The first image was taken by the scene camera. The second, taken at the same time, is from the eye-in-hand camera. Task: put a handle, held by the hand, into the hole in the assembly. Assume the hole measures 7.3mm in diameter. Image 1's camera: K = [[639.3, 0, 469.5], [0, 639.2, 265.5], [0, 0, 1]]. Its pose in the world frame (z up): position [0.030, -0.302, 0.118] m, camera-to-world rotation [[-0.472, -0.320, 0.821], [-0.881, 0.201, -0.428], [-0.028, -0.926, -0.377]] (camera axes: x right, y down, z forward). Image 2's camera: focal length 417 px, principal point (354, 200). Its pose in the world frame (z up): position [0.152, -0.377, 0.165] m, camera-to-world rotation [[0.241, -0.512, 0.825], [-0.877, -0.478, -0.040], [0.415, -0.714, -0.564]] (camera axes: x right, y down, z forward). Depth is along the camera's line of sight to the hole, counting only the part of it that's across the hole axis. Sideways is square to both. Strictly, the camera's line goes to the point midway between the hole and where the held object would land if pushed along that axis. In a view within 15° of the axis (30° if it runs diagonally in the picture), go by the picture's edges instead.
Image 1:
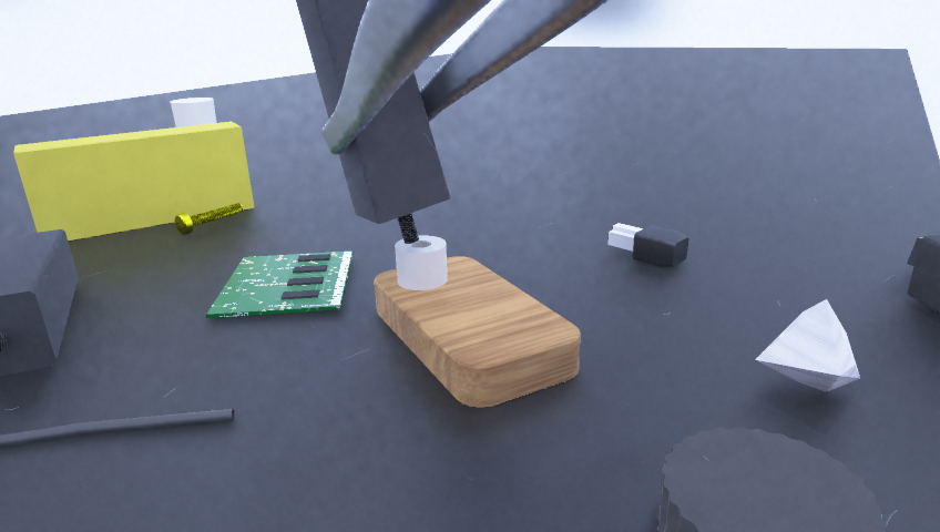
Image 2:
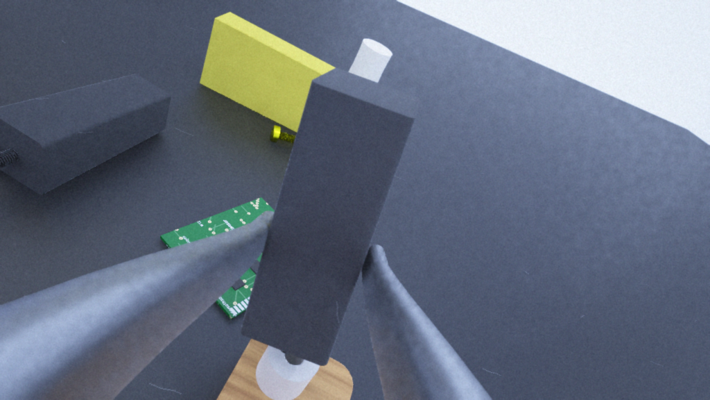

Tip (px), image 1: (411, 241)
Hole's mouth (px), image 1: (420, 244)
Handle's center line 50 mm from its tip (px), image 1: (373, 107)
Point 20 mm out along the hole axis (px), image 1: (417, 192)
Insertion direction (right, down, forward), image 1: [0.03, 0.93, 0.38]
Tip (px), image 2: (287, 347)
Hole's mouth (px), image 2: (294, 354)
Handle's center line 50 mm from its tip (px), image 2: (325, 230)
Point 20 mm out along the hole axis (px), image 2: (315, 323)
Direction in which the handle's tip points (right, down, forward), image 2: [-0.30, 0.84, 0.45]
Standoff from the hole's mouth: 1.9 mm
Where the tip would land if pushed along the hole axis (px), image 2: (285, 350)
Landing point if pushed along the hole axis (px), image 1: (412, 246)

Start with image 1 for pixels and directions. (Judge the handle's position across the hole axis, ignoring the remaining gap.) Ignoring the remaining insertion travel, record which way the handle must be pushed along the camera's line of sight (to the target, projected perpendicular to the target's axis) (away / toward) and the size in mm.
Away, 1.6 mm

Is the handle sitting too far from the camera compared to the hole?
No

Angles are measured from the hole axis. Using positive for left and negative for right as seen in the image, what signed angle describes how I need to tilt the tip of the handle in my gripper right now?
12°

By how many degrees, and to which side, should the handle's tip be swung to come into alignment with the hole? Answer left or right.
12 degrees, left

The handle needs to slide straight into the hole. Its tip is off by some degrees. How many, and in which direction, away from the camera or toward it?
4 degrees, toward the camera.

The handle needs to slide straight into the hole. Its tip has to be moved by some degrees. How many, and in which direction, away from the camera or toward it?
4 degrees, away from the camera.

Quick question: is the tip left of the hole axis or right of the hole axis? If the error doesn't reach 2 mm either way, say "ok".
Left

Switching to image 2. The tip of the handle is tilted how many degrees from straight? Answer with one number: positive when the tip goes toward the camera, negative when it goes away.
+7°

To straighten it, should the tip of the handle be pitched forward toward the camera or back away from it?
The tip should be pitched back away from the camera.
